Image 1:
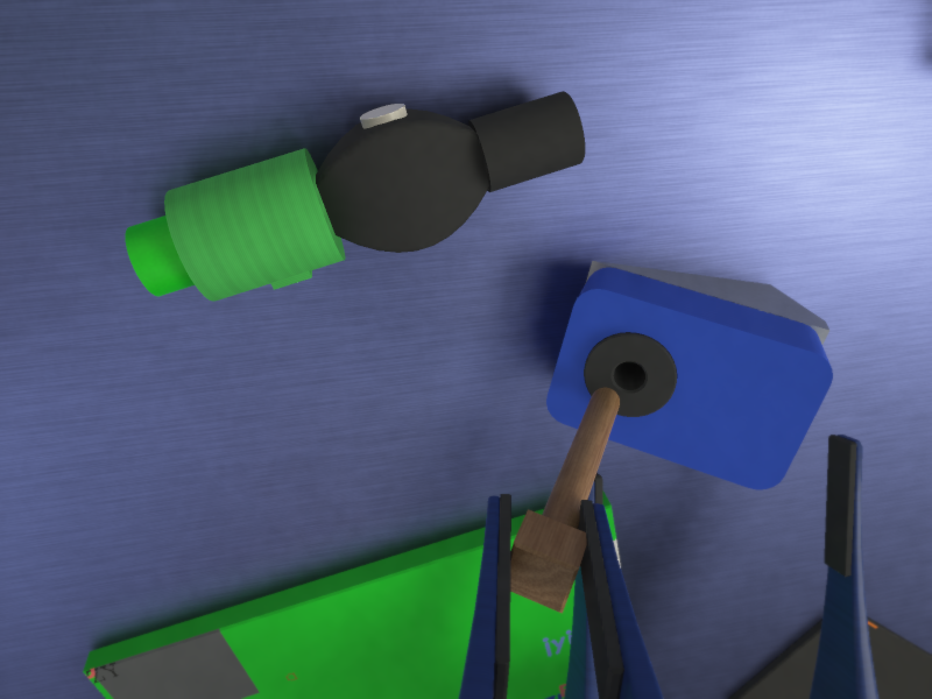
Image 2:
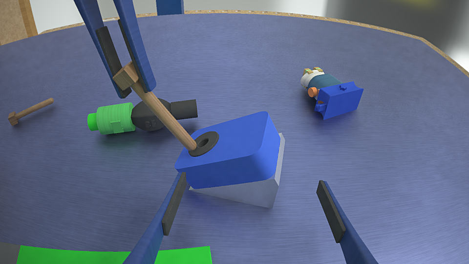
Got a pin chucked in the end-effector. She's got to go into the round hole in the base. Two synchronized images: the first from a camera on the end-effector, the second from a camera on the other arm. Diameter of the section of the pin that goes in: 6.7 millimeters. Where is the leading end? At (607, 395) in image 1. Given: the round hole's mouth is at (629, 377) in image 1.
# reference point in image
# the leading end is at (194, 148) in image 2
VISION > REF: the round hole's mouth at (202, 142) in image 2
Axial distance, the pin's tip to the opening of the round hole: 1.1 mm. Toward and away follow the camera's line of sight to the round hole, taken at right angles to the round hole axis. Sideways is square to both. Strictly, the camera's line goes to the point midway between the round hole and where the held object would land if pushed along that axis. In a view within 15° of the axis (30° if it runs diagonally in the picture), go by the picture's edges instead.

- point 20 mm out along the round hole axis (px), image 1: (619, 415)
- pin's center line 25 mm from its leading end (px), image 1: (585, 453)
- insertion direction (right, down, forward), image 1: [0.31, -0.37, 0.88]
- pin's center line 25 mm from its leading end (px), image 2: (167, 119)
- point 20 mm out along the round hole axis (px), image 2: (184, 117)
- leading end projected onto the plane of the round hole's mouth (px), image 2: (195, 150)
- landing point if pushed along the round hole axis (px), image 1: (608, 393)

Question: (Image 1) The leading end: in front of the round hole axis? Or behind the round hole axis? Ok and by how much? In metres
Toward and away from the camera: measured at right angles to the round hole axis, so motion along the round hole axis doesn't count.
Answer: 0.0055 m behind

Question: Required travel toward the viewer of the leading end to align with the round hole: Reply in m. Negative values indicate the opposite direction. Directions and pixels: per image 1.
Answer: 0.0055

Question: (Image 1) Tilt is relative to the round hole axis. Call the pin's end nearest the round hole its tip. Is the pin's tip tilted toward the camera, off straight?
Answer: Yes.

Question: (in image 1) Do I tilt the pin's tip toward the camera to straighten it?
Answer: No.

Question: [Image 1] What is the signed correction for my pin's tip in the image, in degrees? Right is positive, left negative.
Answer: -2°

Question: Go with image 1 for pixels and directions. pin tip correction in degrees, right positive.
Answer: -2

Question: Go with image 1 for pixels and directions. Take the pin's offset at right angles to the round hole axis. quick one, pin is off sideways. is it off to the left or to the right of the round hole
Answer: to the left

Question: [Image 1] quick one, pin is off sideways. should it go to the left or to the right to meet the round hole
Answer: to the right

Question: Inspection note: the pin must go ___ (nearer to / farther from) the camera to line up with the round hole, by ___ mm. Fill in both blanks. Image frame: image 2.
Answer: Farther from, 1.9 mm

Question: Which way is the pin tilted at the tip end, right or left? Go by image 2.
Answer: Right

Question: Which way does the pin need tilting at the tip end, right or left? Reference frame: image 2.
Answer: Left
